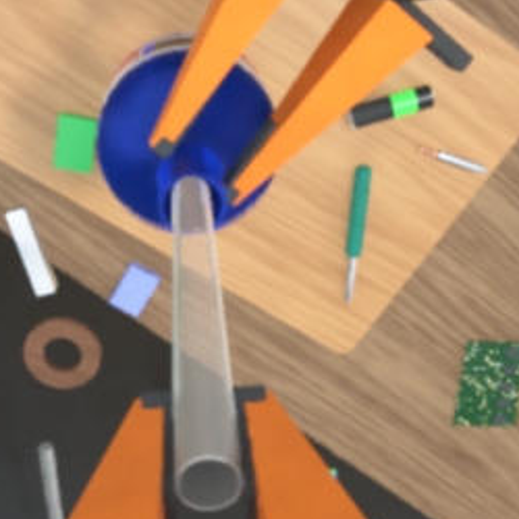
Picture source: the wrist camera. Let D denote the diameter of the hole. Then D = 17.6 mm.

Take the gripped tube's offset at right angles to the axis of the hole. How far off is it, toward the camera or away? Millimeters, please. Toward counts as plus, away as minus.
+4 mm
